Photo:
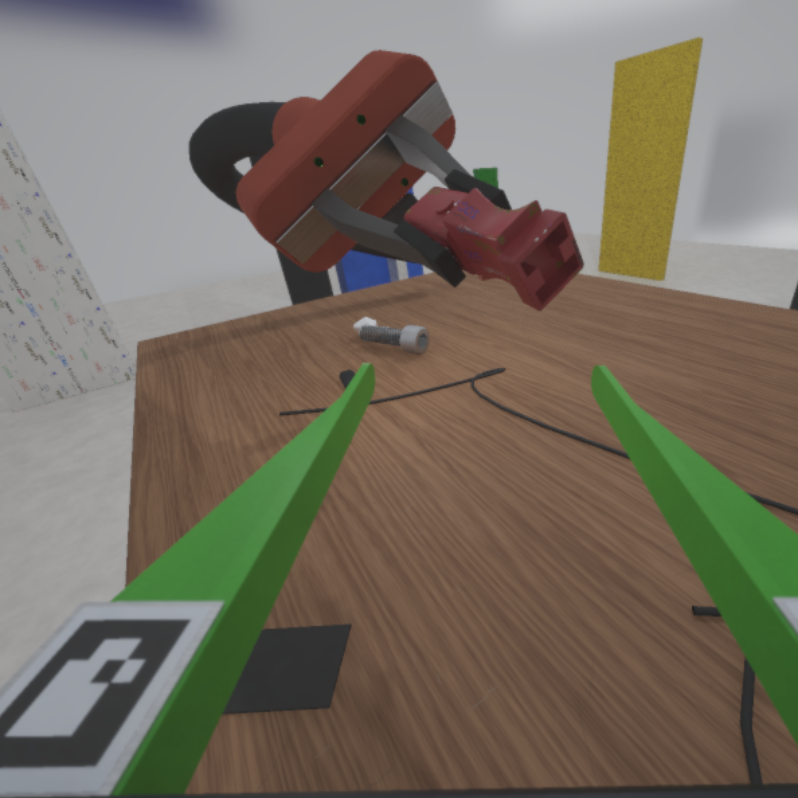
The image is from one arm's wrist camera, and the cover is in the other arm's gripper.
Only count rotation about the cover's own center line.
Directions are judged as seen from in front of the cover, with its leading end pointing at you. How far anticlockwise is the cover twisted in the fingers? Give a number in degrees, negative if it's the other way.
-3.2
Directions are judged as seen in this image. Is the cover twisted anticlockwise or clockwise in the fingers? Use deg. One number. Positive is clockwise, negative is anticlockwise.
3.2
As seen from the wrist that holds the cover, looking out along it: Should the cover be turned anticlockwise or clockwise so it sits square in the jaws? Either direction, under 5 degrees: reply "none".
none
